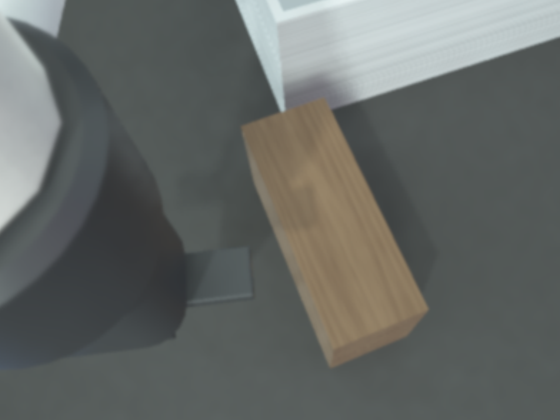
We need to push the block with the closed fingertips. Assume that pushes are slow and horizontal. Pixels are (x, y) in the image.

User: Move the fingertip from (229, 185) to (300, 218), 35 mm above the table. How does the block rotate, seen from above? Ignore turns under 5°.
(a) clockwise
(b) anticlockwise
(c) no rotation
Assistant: a
